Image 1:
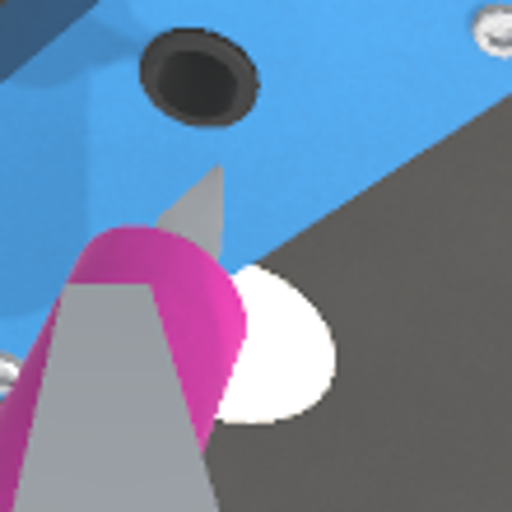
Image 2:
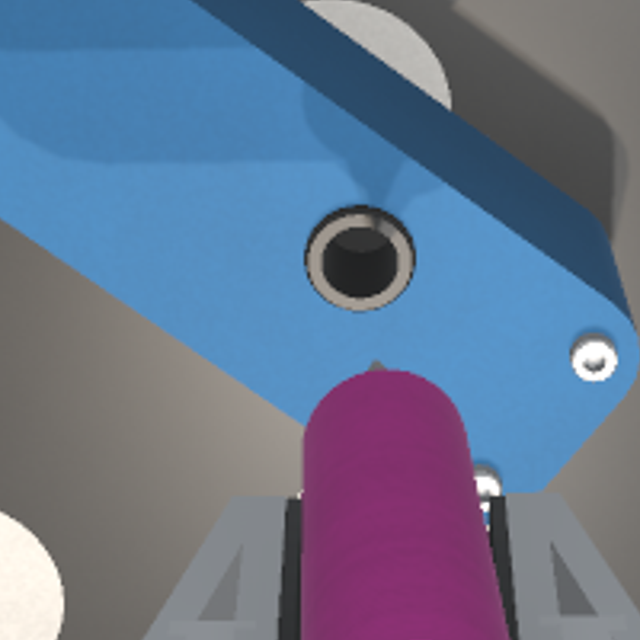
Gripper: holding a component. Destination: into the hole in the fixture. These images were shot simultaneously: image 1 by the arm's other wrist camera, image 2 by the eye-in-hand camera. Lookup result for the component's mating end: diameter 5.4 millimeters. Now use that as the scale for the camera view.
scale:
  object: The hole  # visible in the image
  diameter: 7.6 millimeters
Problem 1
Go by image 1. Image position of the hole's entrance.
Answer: [196, 84]
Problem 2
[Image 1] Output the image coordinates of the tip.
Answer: [219, 168]
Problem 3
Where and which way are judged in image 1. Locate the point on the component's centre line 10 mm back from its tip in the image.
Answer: [180, 254]
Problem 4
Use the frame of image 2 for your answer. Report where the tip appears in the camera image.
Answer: [376, 364]
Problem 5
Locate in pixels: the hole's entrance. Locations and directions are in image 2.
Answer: [360, 262]
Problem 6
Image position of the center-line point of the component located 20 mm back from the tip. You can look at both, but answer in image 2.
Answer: [388, 484]
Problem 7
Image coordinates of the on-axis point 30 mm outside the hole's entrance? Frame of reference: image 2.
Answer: [354, 460]
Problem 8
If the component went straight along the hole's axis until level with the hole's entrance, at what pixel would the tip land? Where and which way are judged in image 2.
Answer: [376, 300]
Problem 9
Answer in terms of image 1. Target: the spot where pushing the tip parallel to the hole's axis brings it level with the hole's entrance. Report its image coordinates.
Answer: [242, 79]
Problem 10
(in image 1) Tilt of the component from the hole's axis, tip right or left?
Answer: right
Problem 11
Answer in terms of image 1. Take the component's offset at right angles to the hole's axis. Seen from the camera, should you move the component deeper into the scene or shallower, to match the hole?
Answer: Deeper
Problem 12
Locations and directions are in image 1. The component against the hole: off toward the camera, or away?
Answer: toward the camera
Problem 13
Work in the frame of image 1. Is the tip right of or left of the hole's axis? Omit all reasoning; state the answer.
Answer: right
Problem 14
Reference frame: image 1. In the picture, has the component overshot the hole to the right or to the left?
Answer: It has overshot to the right.
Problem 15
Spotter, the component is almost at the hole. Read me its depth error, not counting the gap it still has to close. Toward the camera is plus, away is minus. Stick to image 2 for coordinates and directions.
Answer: -4 mm
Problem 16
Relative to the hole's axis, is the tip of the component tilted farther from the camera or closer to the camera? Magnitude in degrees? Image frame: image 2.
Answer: 7 degrees farther
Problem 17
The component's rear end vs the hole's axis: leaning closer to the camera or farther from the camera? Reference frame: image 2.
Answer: closer
